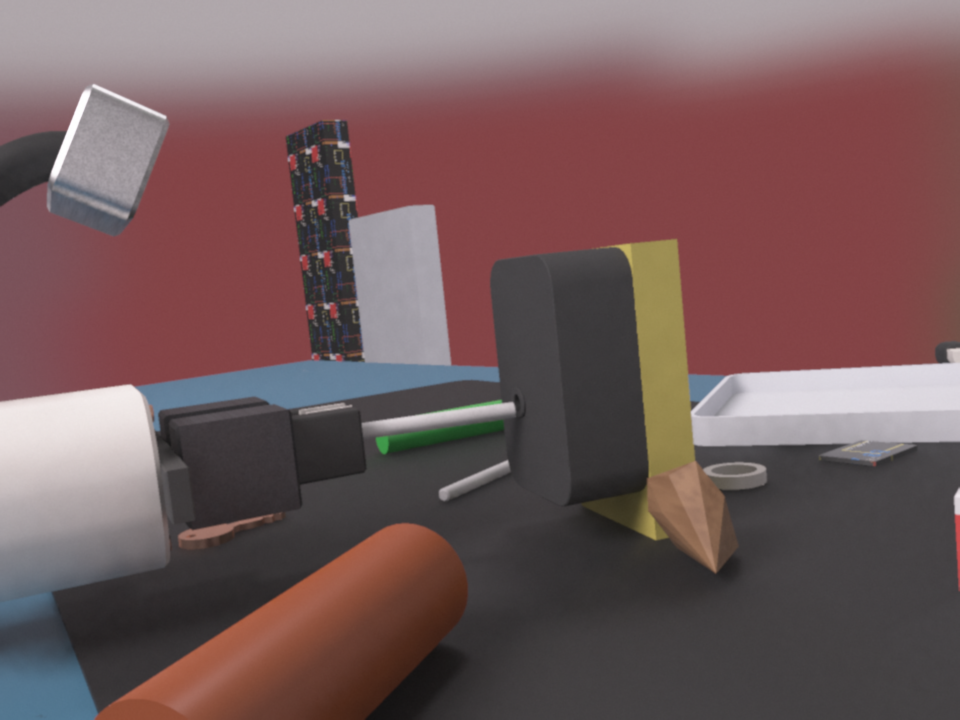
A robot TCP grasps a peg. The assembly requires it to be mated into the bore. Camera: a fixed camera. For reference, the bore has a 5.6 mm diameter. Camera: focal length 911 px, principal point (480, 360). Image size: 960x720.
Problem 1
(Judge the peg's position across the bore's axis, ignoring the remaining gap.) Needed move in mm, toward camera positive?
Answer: 1.8 mm

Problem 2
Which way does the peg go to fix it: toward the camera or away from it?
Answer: Toward the camera, 1.8 mm.

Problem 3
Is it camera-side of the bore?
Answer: No.

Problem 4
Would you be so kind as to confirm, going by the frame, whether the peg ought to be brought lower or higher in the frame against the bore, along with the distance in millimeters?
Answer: Higher, 2.2 mm

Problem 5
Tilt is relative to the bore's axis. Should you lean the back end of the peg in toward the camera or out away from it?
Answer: toward

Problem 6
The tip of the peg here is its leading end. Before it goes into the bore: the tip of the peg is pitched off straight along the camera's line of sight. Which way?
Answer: Toward the lens

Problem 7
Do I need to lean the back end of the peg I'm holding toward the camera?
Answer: Yes.
